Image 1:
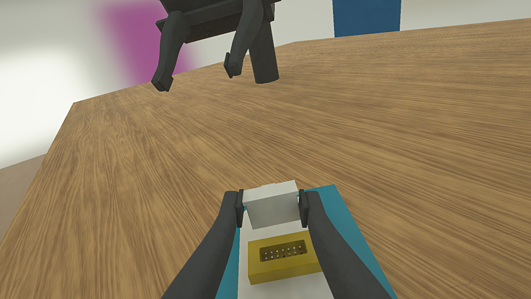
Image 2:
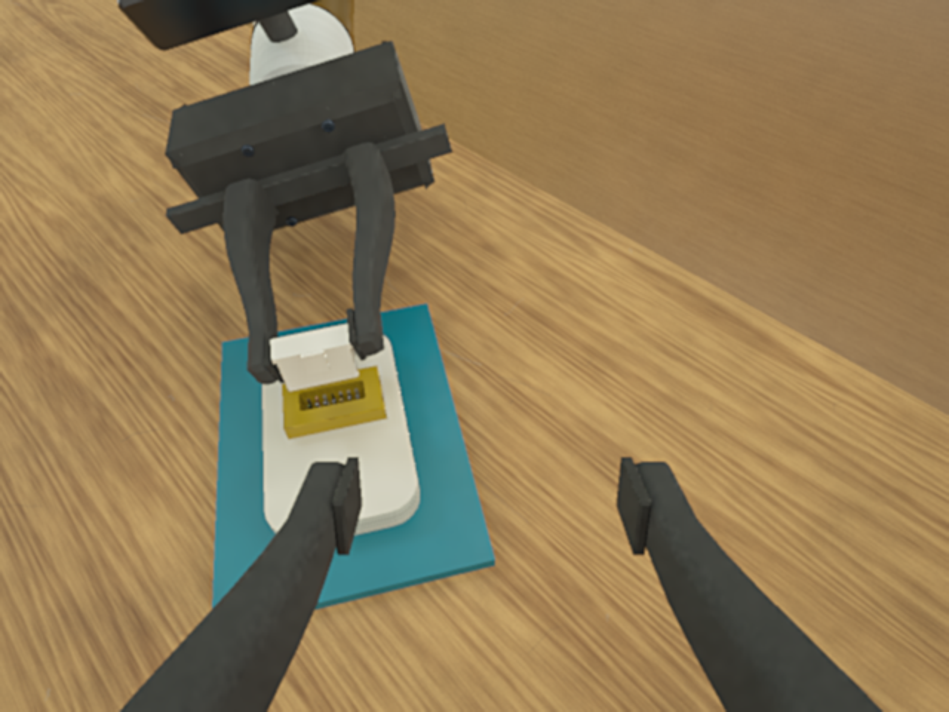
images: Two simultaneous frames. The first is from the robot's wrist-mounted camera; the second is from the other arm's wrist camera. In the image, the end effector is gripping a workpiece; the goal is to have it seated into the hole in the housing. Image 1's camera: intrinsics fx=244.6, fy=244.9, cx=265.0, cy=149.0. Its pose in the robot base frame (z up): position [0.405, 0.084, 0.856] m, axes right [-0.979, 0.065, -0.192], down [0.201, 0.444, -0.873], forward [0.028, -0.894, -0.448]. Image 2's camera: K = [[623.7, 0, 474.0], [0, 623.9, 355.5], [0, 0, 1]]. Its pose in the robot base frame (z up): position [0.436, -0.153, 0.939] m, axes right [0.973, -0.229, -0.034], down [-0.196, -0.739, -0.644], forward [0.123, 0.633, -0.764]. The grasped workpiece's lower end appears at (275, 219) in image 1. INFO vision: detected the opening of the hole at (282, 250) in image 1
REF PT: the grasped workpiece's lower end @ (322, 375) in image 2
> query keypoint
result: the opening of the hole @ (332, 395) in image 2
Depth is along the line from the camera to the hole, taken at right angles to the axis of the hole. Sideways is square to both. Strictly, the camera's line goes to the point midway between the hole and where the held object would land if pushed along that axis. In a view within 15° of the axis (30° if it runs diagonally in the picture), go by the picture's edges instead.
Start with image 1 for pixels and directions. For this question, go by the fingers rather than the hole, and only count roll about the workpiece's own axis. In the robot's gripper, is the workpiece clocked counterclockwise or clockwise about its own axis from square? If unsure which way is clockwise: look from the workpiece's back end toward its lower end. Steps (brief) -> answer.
Across its lower end, its midline runs from (252, 224) to (299, 214)
Square in the fingers, that would run from (252, 222) to (299, 215)
So it's rolled about 5° counterclockwise
So: counterclockwise
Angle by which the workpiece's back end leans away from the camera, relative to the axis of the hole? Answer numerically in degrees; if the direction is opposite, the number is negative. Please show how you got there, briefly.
Lower end at (275, 219)
10 mm back along its center line: (272, 203)
If it were straight, that would be at (272, 203)
The difference has a component of 0.0 px away from the camera
At about 1.35 px/mm, that's 0.0 / 1.35 = 0.0 mm
Its back end leans asin(0.0 / 10) = 0° that way
So: 0
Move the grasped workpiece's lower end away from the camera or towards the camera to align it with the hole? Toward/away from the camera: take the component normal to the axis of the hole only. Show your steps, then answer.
Image 1: lower end at (275, 219), hole at (282, 250)
Image 2: lower end at (322, 375), hole at (332, 395)
Let g be the gap along the axis, d the offset away from image 1's camera, and s the offset to the right in image 1
s ≈ 0.2 mm
In image 1 it looks 14.7 mm out along the axis: 0.65 g + 0.76 d = 14.7
In image 2 it looks 7.7 mm out along the axis: 0.63 g - 0.77 d + 0.09 s = 7.7
Solving: g = 17.5 mm, d = 4.4 mm
So: towards
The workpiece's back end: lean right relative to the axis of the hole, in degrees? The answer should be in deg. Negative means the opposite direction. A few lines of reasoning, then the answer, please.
Lower end at (275, 219)
10 mm back along its center line: (272, 203)
If it were straight, that would be at (272, 203)
The difference has a component of 0.0 px left
At about 2.09 px/mm, that's 0.0 / 2.09 = 0.0 mm
Its back end leans asin(0.0 / 10) = 0° that way
So: 0
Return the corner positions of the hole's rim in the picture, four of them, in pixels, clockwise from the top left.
(259, 248), (304, 239), (308, 253), (259, 262)
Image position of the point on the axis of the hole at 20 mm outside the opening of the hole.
(275, 221)
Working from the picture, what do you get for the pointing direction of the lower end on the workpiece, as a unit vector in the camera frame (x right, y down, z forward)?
[0.19, 0.87, 0.45]
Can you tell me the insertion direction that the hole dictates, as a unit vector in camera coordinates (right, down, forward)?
[0.19, 0.87, 0.45]
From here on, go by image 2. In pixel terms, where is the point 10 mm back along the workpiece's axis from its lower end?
(316, 356)
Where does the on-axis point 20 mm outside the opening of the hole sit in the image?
(320, 361)
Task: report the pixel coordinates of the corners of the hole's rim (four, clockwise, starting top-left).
(298, 392), (363, 379), (365, 398), (299, 411)
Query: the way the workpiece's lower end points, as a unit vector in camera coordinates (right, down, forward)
[0.03, 0.64, 0.76]
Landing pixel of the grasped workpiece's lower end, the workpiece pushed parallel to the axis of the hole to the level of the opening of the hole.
(333, 404)
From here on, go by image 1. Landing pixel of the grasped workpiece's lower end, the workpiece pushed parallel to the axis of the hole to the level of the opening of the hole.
(281, 243)
